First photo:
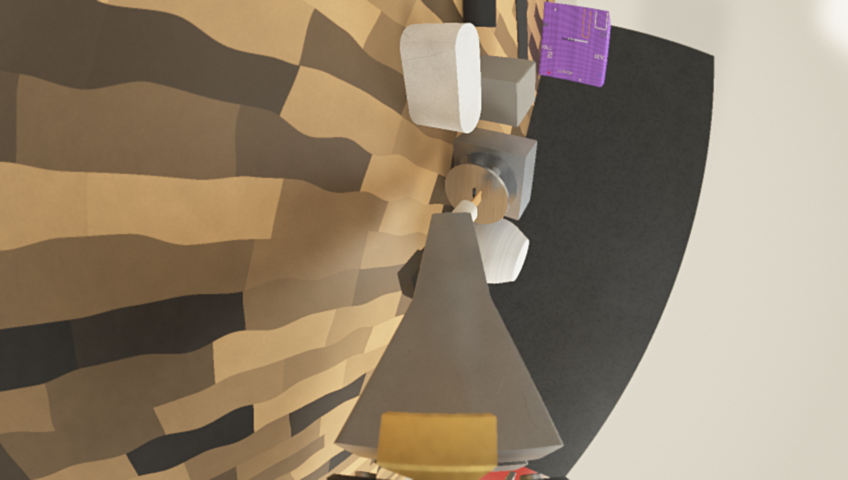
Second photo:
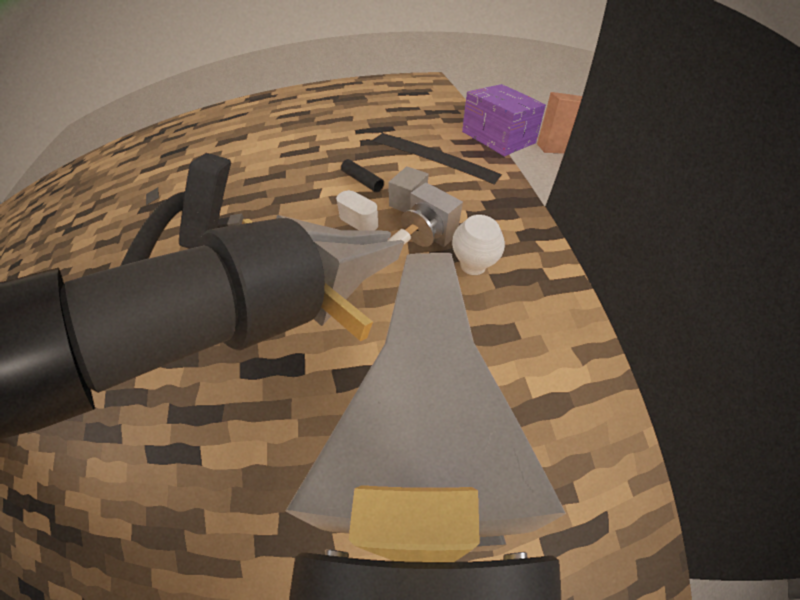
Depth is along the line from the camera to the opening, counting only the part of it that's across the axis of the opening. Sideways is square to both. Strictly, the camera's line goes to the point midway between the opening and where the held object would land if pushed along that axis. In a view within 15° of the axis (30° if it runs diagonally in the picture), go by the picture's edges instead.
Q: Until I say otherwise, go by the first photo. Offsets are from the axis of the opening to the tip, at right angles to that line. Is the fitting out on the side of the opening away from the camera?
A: No
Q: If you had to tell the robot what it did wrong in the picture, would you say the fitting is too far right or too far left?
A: I'd say it's too far right.
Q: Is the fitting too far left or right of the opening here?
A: right
